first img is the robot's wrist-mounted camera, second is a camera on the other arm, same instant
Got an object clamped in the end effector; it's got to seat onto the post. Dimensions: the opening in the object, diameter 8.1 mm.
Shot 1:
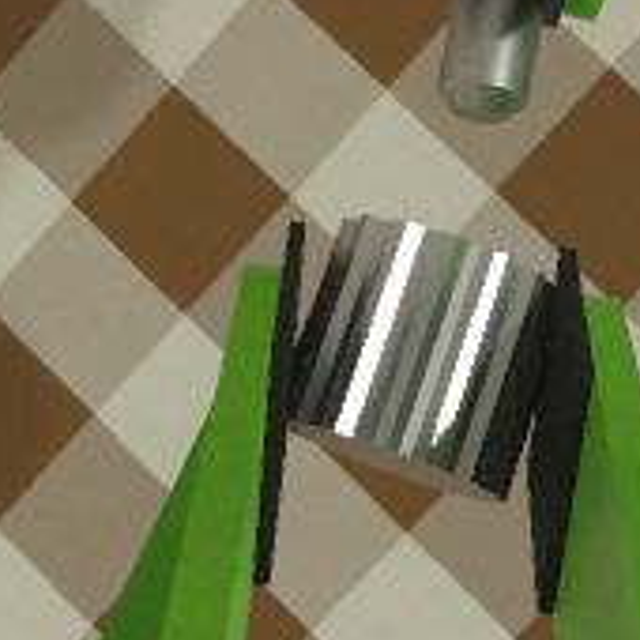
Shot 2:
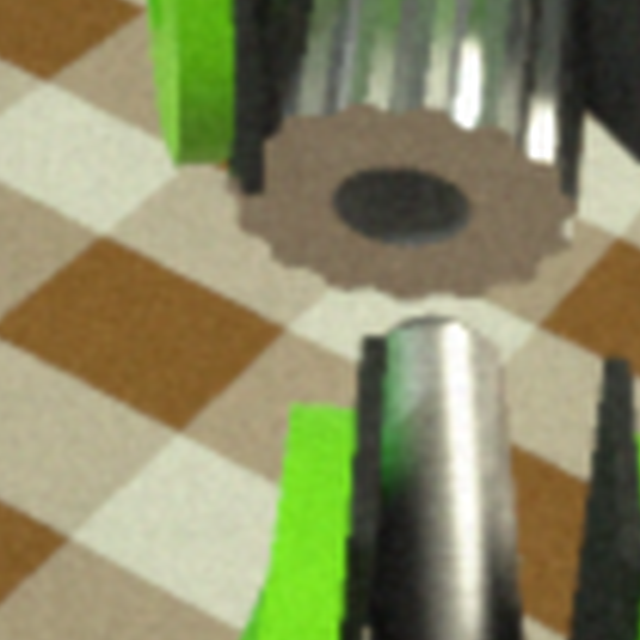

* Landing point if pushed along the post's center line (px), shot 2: [411, 381]
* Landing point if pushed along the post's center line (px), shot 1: [478, 131]
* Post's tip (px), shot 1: [478, 115]
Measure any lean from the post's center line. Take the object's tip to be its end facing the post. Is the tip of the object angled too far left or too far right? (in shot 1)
Too far right
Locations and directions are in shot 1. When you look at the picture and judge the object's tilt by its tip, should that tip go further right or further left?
The tip should go further left.
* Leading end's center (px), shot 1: [454, 262]
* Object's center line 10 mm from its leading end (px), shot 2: [417, 70]
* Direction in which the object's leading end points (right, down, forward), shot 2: [-0.10, 0.79, -0.61]
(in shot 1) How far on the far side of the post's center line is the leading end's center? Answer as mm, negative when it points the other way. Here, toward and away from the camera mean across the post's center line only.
4.9
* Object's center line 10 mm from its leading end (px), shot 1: [416, 374]
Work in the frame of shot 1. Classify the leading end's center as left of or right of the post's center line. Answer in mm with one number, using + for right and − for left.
0.3
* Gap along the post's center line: 11.7 mm
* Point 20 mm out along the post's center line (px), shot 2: [409, 42]
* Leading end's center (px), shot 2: [401, 207]
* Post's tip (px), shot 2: [427, 336]
